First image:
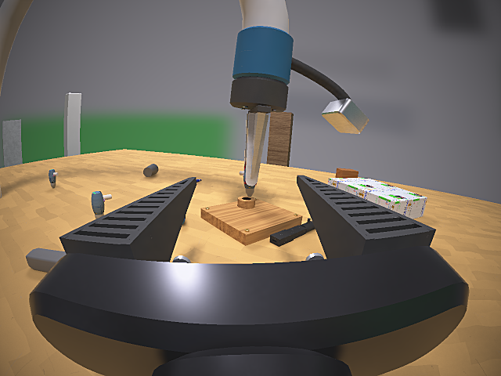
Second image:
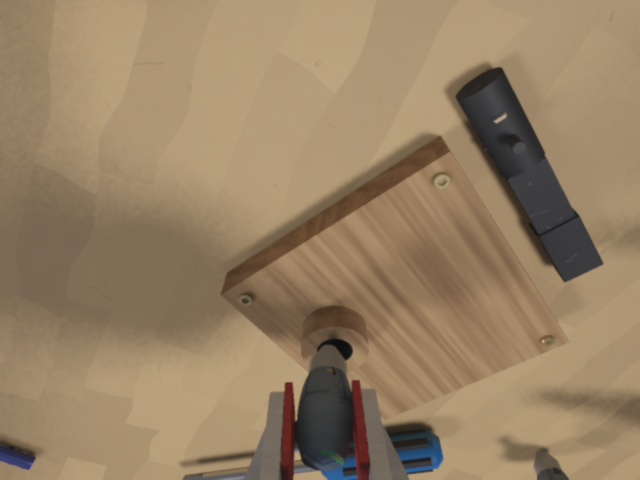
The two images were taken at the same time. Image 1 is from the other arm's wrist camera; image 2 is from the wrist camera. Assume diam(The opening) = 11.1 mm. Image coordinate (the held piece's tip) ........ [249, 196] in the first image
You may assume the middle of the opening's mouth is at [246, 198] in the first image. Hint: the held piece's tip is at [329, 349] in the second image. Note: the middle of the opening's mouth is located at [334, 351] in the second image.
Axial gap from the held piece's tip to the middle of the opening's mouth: 2.8 mm
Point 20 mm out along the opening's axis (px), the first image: [247, 182]
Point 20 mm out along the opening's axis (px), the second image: [336, 408]
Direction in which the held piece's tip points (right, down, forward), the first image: [0.00, 0.98, 0.19]

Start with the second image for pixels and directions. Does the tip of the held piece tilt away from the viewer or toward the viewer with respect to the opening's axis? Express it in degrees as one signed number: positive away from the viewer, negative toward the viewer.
-4

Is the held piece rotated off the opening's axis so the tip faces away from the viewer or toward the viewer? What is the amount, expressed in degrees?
4 deg toward
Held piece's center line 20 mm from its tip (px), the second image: [325, 411]

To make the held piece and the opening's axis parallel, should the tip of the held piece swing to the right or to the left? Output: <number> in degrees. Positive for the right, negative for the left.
-3

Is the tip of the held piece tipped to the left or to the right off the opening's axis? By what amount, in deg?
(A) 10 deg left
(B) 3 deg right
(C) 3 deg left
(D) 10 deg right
B

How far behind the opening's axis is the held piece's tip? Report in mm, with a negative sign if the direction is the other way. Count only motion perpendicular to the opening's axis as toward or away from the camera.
-3.7
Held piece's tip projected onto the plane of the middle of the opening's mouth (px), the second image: [328, 342]
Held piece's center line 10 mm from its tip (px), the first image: [249, 187]
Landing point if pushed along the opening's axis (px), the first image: [249, 198]

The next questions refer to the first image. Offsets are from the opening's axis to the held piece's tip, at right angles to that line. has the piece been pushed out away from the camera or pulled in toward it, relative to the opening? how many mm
pushed out away from the camera, 2.2 mm

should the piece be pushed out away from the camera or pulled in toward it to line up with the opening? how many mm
pulled in toward the camera, 2.2 mm
